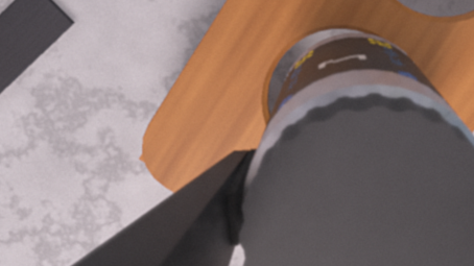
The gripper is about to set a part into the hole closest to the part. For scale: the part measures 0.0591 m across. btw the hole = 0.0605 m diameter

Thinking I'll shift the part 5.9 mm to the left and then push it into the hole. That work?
Not yet. Swing the part's tail end 2° to the left, pivoting on its leading end. Then make that move, and guide it straight in.
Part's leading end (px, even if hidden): (354, 104)
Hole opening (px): (339, 102)
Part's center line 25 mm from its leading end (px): (356, 121)
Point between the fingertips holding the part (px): (365, 163)
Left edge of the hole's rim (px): (266, 102)
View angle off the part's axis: 14°
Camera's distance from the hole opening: 23.8 cm
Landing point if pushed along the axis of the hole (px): (354, 101)
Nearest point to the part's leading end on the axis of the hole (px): (339, 105)
